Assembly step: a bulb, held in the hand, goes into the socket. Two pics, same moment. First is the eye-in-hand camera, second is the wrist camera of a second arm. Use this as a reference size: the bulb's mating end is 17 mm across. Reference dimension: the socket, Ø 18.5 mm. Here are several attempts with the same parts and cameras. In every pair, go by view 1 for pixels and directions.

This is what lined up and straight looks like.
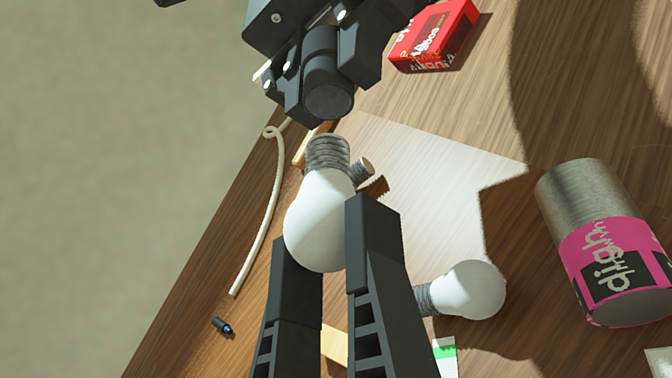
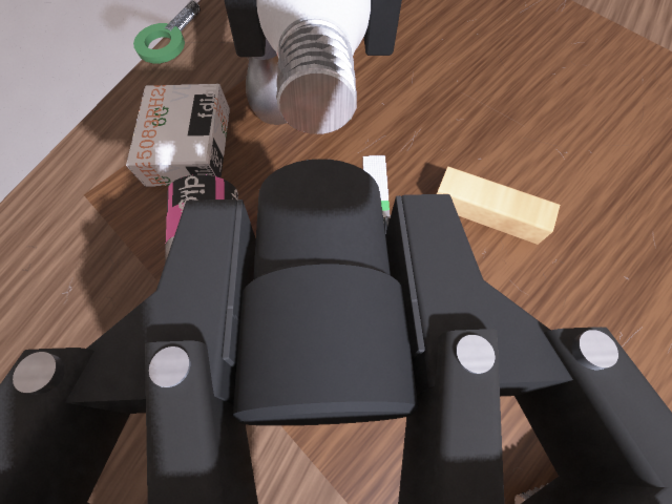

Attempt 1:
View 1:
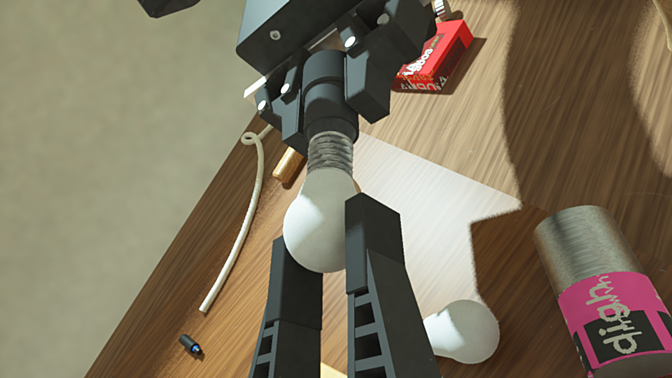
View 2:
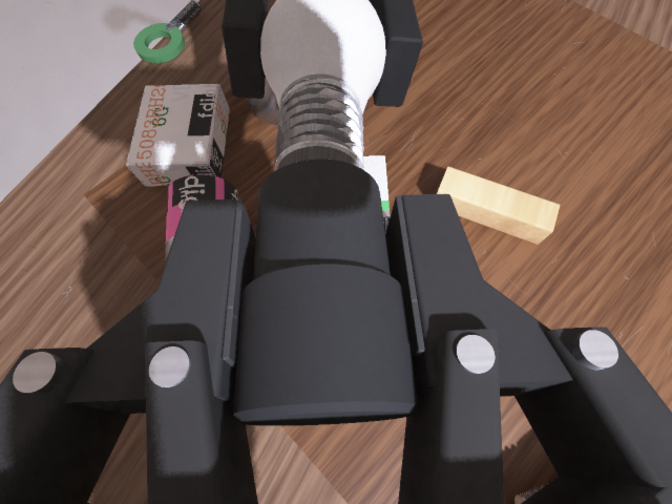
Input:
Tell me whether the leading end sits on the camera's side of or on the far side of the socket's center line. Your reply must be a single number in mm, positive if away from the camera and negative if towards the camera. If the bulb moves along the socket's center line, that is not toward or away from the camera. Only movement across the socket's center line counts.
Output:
0.0
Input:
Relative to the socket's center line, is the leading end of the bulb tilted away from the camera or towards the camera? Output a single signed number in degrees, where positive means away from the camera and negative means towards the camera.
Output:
-2.0

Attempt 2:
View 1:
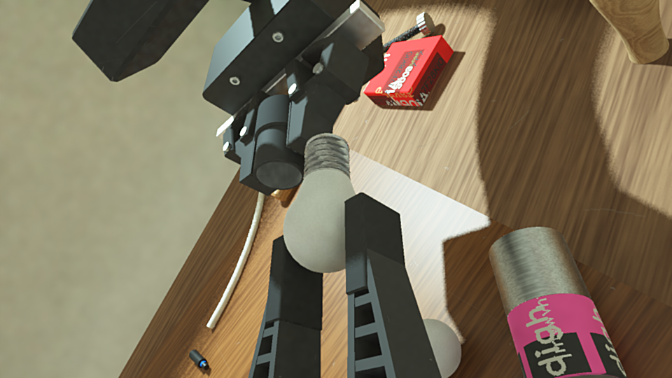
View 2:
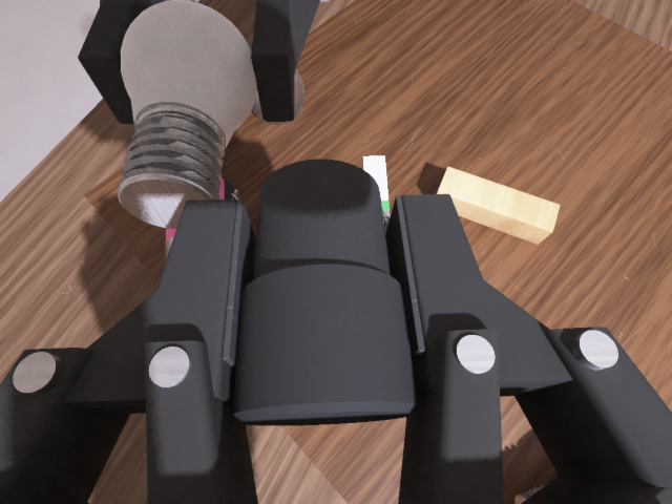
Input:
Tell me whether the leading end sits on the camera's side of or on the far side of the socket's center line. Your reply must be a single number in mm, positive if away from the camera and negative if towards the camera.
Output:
-20.2
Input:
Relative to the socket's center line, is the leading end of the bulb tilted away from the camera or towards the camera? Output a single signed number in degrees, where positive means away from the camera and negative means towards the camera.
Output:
0.4
